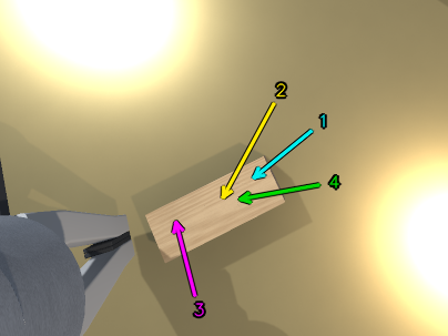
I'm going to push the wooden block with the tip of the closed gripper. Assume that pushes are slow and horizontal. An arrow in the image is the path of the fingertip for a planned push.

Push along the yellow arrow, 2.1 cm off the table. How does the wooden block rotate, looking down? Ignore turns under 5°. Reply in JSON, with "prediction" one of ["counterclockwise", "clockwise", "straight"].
{"prediction": "clockwise"}
